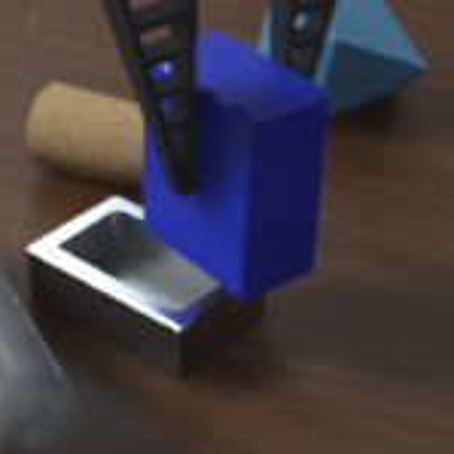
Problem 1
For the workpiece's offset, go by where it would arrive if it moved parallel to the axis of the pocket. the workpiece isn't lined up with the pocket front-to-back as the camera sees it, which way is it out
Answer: forward, toward the camera

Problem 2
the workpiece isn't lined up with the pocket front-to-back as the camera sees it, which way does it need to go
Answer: back, away from the camera

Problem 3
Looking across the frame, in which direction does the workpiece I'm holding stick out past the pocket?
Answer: To the right.

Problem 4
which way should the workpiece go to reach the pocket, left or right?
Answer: left

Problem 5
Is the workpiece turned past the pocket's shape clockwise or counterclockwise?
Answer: clockwise
